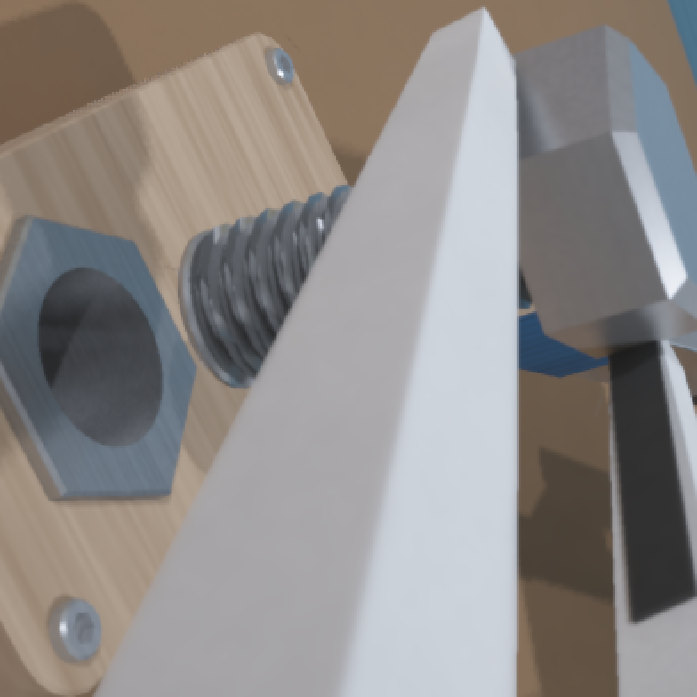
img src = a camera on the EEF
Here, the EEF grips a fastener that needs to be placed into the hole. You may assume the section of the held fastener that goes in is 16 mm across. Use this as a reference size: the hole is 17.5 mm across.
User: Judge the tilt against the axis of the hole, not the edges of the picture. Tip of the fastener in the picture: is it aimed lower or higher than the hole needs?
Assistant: higher
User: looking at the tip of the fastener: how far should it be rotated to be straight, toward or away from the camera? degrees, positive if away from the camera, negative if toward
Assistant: +3°
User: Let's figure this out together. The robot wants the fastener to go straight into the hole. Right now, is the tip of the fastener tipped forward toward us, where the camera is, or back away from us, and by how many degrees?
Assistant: Forward toward us, 3 degrees.
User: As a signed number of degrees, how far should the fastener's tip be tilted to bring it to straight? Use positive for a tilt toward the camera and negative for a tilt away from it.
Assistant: -3°
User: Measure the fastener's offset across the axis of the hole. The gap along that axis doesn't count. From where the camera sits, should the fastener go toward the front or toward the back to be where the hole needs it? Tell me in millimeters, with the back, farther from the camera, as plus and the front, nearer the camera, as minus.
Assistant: -3.9 mm
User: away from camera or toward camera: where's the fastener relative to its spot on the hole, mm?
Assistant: away from camera, 3.9 mm
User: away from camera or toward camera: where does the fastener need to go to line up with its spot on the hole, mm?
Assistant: toward camera, 3.9 mm
